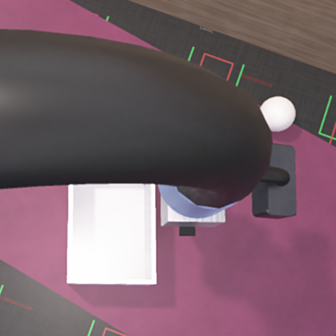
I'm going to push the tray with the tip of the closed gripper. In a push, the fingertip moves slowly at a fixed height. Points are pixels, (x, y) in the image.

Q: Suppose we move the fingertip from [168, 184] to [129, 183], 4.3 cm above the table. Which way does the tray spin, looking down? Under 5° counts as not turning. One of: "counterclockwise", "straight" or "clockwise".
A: counterclockwise
